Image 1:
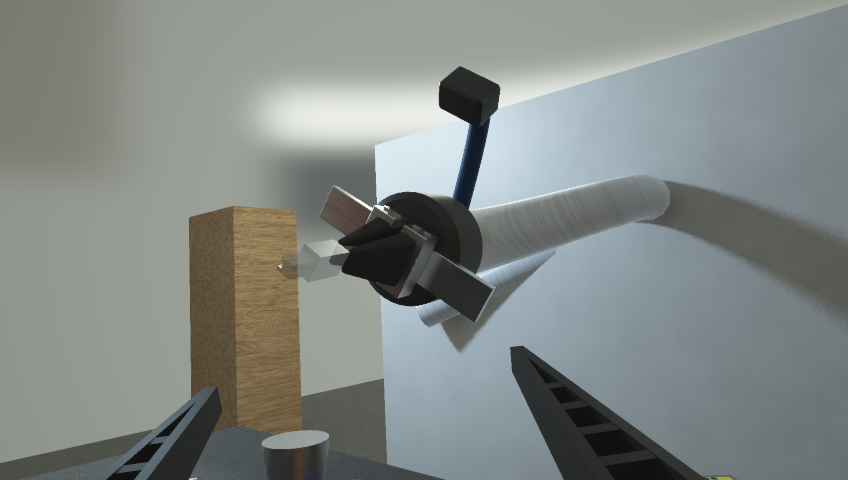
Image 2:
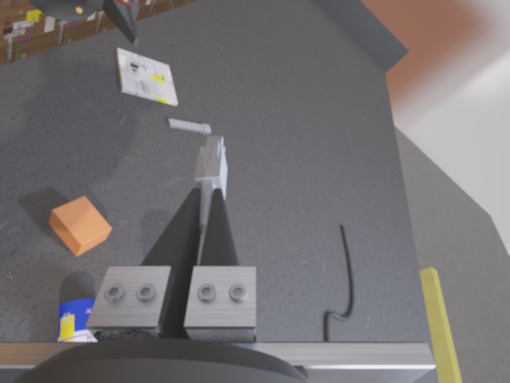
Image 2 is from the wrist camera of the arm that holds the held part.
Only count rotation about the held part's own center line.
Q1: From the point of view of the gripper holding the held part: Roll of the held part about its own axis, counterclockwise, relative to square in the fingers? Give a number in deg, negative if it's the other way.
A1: +4
